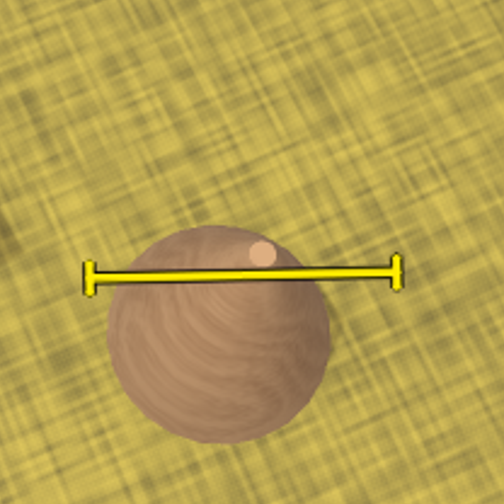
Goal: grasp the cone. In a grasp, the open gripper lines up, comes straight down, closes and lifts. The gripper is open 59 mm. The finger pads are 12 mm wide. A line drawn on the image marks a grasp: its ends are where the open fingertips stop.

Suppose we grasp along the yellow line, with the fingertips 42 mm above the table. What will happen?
It's held firmly, and lifts cleanly.
